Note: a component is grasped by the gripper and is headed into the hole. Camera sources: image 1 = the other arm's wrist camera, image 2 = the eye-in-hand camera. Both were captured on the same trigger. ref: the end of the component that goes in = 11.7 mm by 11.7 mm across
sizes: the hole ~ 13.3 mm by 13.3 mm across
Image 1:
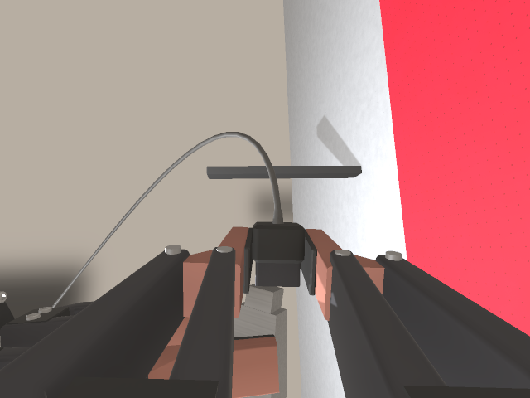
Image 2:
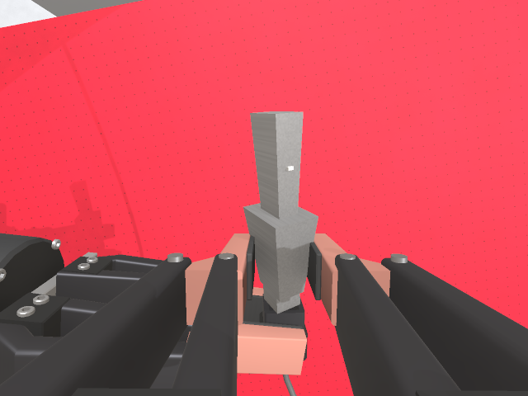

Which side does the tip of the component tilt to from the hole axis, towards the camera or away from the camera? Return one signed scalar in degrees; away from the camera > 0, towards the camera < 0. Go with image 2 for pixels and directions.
+8
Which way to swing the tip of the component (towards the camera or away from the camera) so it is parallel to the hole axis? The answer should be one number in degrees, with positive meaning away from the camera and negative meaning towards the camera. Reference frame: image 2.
-8
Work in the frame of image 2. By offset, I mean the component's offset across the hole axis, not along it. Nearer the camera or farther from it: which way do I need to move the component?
Farther from it.
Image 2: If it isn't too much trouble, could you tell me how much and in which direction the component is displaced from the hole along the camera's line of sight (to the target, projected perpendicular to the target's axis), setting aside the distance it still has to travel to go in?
4.3 mm toward the camera
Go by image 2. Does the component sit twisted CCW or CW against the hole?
It sits twisted 26° CCW.
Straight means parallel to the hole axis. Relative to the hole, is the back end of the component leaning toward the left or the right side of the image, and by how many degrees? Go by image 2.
Toward the left side, 2 degrees
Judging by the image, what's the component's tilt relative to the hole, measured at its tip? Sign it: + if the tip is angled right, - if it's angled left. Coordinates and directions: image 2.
2°
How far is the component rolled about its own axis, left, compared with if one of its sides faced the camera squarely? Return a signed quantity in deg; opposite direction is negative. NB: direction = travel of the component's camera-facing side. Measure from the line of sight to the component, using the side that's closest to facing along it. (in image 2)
-31
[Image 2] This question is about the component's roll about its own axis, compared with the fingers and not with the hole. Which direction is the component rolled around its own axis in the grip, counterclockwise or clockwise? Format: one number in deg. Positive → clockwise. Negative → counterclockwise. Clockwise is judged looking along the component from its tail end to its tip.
-29
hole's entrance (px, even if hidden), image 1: (276, 280)
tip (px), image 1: (266, 286)
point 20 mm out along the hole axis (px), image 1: (275, 328)
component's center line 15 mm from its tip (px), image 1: (260, 323)
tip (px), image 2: (281, 302)
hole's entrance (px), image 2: (282, 302)
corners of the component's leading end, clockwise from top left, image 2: (264, 299), (285, 291), (299, 304), (277, 313)
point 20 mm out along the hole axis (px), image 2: (283, 261)
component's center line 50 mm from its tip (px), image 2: (278, 195)
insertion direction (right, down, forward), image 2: [-0.01, 0.98, 0.18]
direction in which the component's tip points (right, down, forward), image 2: [0.05, 0.95, 0.32]
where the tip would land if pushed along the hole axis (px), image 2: (281, 307)
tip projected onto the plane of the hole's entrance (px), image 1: (266, 280)
